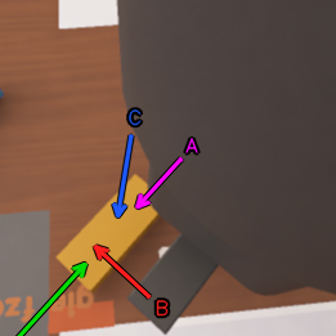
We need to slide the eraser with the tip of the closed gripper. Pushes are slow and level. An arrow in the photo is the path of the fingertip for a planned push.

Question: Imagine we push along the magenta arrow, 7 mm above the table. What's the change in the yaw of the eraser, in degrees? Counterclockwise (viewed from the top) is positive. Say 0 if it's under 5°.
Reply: 0
